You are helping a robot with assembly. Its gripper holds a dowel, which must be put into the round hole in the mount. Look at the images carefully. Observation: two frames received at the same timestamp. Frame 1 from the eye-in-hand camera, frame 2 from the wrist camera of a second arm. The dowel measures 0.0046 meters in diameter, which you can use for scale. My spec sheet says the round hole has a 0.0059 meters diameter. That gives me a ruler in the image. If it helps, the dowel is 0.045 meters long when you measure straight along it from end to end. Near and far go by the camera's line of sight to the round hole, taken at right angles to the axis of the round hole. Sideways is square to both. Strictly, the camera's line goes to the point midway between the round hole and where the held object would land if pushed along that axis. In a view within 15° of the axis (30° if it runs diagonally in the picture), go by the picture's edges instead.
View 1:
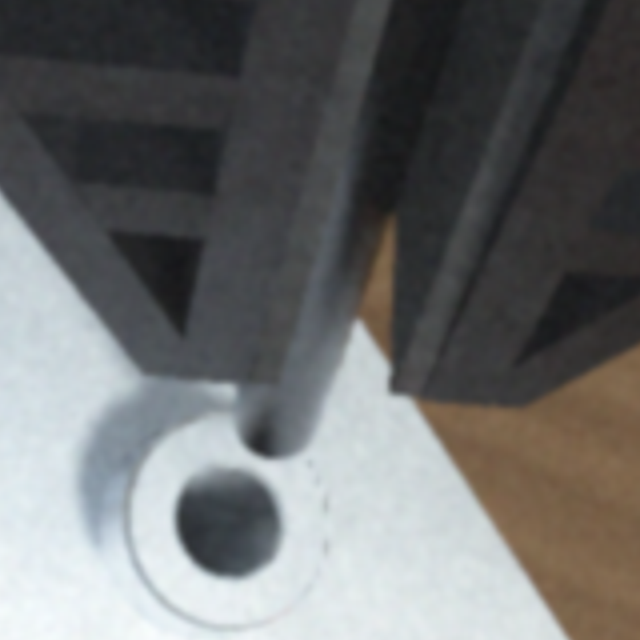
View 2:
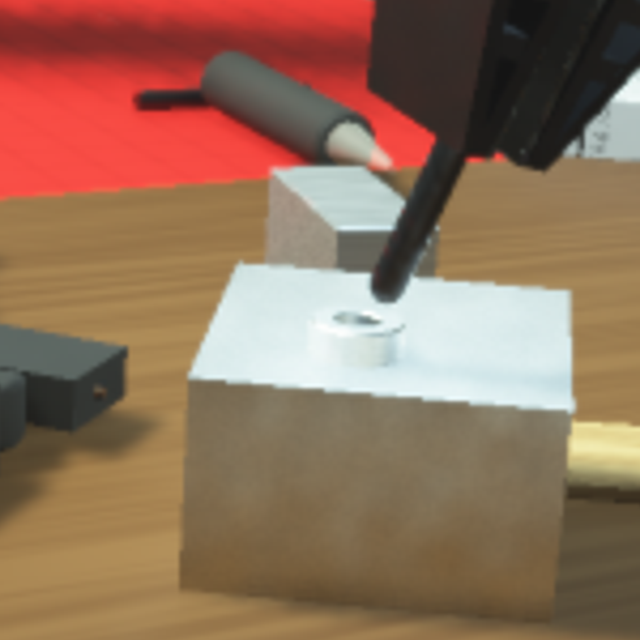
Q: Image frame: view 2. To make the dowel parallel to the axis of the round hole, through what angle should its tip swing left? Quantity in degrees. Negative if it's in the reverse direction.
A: -20
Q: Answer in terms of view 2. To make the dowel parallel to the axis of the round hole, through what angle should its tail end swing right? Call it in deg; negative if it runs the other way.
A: -20
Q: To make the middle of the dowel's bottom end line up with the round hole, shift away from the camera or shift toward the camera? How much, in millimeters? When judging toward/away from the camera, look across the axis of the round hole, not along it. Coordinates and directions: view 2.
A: away, 3 mm
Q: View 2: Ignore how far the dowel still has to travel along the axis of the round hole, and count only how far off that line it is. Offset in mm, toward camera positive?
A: 3 mm
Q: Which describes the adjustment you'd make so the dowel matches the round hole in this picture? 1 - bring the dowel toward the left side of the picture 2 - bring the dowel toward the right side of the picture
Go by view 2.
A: 1
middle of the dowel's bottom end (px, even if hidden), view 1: (271, 435)
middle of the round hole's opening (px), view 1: (229, 521)
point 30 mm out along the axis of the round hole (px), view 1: (483, 416)
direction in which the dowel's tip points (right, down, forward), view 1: [-0.05, 0.28, 0.96]
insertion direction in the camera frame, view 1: [-0.28, 0.02, 0.96]
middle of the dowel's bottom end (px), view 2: (379, 301)
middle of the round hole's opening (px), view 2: (358, 318)
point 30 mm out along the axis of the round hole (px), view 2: (375, 79)
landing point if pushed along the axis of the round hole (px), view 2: (377, 328)
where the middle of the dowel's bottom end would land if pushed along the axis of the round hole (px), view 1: (248, 446)
